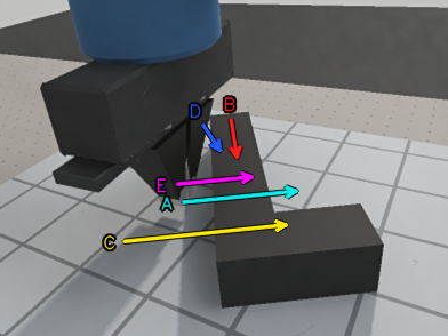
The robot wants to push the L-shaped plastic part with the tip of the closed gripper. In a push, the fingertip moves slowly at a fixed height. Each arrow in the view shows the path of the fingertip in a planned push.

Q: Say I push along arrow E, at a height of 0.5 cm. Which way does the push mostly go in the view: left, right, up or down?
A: right

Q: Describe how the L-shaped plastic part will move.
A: It slides, and turns clockwise by about 25° (seen from above).
